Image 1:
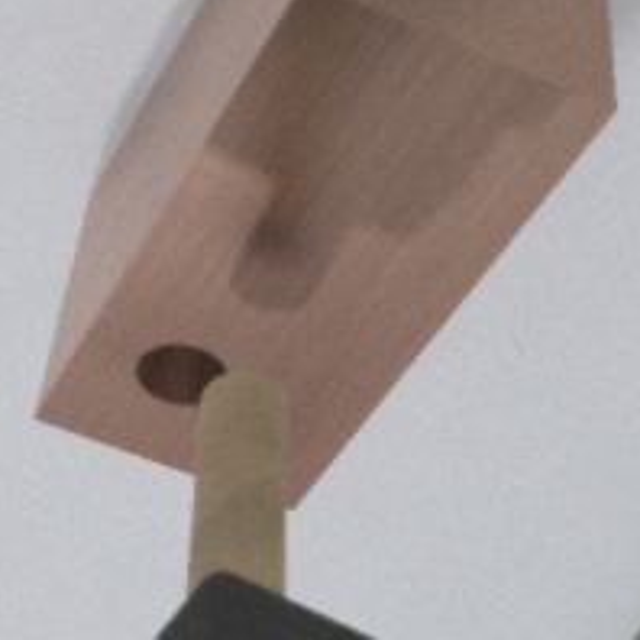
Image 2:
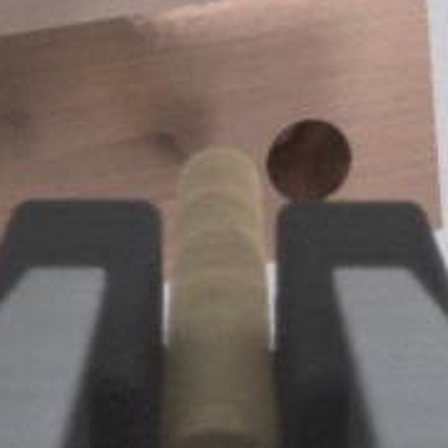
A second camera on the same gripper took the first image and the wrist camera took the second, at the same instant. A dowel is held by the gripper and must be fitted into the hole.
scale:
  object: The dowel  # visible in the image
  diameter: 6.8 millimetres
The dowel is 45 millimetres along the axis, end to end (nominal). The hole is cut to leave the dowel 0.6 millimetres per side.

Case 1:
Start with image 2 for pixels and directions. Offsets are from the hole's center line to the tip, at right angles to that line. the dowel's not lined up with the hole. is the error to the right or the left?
to the left
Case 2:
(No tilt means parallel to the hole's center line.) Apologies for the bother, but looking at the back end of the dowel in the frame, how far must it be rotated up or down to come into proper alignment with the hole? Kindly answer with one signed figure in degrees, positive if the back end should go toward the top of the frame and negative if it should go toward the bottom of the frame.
+2°
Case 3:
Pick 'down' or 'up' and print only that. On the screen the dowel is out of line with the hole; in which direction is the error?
up
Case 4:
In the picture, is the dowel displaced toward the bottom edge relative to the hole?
No
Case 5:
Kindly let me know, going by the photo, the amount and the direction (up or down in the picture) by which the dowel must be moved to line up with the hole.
Down, 1.3 mm
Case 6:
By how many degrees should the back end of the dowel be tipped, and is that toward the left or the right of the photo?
12°, toward the right.
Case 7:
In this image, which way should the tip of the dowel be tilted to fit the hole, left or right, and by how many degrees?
Left, 12 degrees
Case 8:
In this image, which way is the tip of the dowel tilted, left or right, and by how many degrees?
Right, 12 degrees
